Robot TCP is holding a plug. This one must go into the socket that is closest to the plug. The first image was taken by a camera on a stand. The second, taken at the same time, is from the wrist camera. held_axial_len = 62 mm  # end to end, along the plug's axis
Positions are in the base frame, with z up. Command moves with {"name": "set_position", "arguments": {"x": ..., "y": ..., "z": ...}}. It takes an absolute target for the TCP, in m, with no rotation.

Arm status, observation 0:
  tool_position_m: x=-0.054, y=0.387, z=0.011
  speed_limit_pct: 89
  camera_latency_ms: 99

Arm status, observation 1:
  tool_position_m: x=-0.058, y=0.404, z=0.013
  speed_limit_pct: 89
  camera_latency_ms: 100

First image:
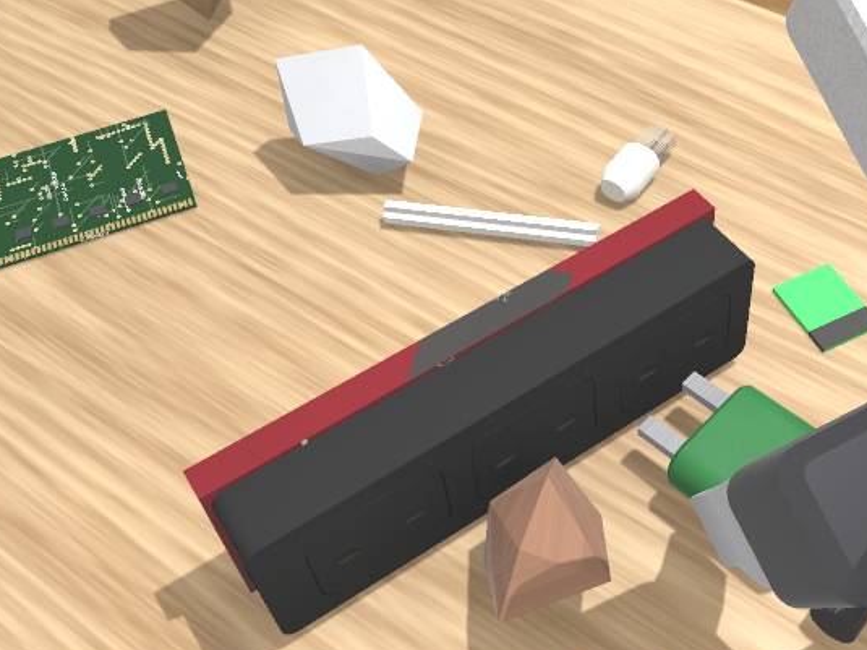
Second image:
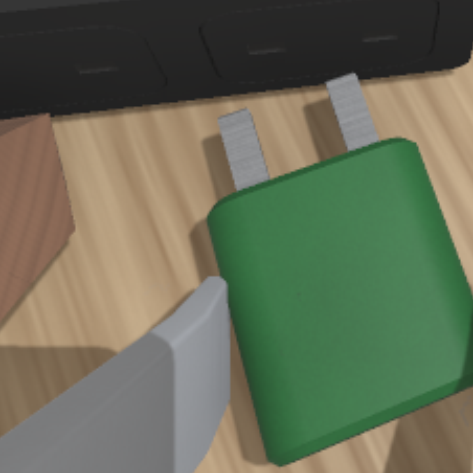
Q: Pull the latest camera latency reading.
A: 100 ms

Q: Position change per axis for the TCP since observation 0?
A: x=-0.004, y=0.017, z=0.002

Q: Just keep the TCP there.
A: {"name": "set_position", "arguments": {"x": -0.058, "y": 0.404, "z": 0.013}}
